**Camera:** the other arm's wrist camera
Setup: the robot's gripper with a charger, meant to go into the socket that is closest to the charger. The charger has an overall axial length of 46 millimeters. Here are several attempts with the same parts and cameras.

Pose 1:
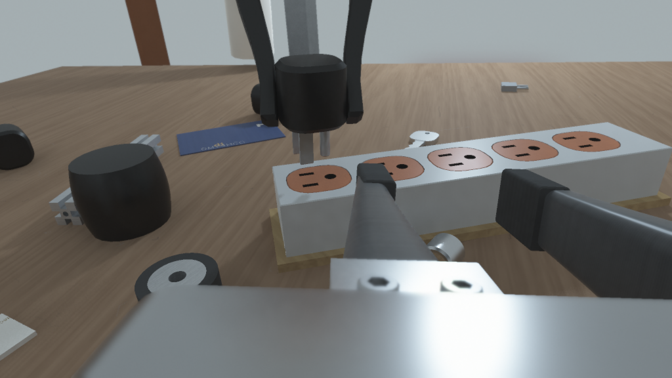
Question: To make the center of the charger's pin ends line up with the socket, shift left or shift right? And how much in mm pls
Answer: Right, 1.7 mm

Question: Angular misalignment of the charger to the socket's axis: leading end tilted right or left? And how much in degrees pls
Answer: Left, 3 degrees

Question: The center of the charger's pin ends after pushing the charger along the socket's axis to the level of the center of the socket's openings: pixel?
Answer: [315, 178]

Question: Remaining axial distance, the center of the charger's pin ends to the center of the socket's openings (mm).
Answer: 11.5 mm

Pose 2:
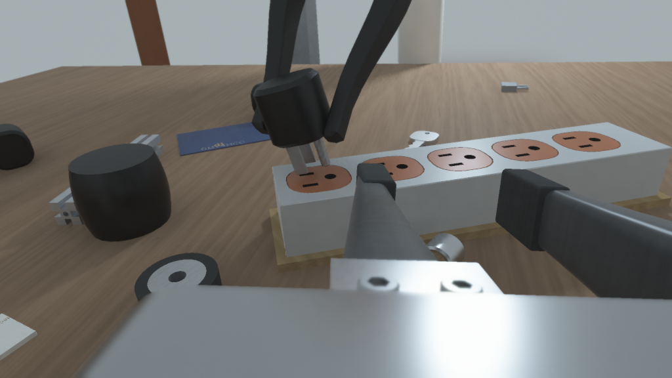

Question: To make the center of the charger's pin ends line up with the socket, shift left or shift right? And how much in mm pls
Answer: Right, 0.9 mm

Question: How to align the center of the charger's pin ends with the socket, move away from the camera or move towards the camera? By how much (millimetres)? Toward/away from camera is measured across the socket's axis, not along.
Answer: Towards, 5.7 mm

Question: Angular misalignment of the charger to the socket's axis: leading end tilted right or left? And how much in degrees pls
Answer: Right, 14 degrees

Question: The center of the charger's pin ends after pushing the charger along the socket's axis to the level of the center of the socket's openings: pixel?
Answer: [316, 173]

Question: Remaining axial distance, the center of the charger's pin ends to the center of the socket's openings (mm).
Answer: 3.7 mm

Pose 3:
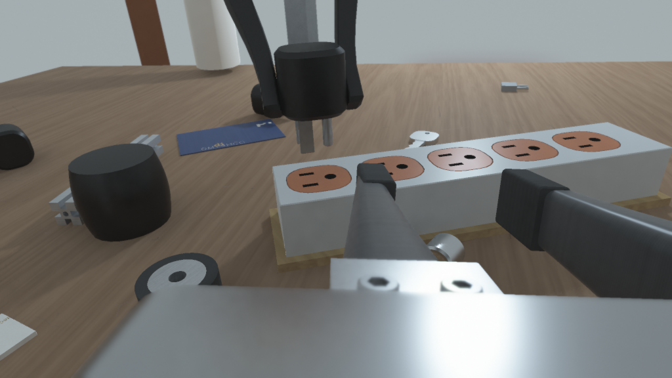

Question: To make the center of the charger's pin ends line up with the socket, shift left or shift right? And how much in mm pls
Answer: 0.0 mm

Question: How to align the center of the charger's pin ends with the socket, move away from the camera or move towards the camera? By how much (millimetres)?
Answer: 0.0 mm

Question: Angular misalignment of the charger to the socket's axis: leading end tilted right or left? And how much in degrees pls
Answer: 0 degrees

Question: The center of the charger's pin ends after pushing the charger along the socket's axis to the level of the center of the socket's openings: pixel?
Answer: [318, 178]

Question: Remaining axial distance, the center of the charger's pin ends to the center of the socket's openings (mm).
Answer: 16.6 mm

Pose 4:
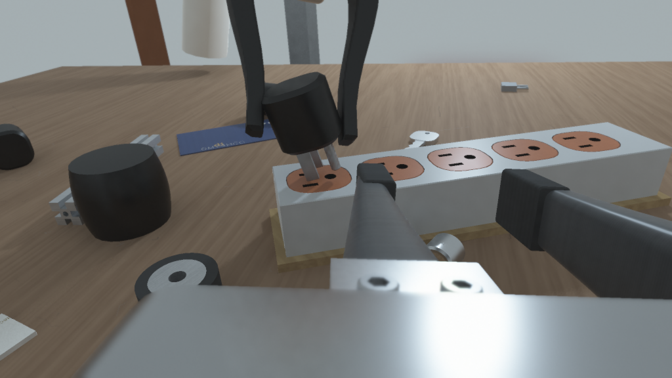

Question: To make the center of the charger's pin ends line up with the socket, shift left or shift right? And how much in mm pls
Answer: Left, 3.5 mm

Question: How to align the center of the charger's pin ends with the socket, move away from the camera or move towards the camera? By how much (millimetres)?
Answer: Towards, 1.7 mm

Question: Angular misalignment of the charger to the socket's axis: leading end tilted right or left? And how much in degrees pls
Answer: Right, 16 degrees

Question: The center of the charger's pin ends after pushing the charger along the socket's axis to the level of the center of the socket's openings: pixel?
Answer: [325, 176]

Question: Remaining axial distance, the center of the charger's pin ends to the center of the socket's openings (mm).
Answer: 2.6 mm
